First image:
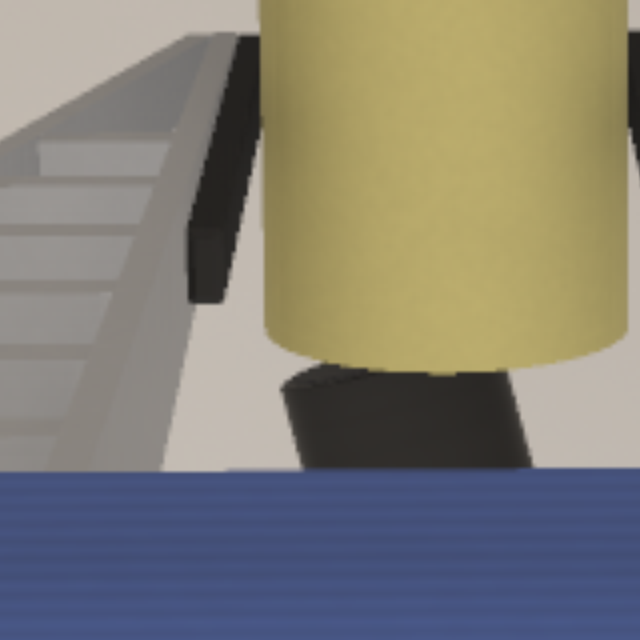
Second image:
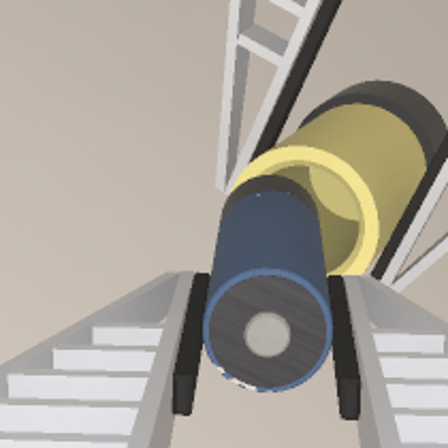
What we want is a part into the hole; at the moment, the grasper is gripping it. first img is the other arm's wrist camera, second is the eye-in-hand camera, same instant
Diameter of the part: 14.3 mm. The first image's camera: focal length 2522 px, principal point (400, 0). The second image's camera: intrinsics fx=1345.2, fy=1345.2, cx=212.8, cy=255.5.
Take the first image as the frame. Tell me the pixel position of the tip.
(387, 353)
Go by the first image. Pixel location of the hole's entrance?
(446, 323)
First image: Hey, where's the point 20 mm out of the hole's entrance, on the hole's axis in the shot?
(449, 628)
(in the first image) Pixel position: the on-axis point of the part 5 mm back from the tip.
(407, 429)
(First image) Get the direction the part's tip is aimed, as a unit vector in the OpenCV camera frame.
[-0.26, -0.96, 0.03]
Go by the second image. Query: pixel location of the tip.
(269, 222)
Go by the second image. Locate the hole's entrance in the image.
(301, 223)
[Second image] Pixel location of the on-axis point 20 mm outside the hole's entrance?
(259, 261)
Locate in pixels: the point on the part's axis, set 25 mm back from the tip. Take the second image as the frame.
(268, 269)
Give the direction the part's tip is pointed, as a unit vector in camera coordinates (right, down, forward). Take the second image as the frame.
[0.05, -0.26, 0.96]
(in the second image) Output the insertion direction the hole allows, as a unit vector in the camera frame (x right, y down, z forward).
[0.33, -0.27, 0.90]
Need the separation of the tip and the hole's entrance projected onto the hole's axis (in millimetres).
2.2
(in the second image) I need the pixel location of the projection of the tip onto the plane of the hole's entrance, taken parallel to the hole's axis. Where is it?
(274, 218)
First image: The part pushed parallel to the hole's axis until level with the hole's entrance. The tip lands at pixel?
(386, 318)
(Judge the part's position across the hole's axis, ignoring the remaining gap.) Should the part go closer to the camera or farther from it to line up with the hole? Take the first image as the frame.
Closer
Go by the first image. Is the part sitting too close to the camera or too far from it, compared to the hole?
Too far
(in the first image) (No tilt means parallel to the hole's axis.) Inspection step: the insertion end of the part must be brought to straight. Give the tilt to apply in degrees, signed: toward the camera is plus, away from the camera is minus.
9°
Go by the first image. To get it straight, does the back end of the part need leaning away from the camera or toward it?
Away from the camera
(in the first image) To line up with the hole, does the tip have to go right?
Yes
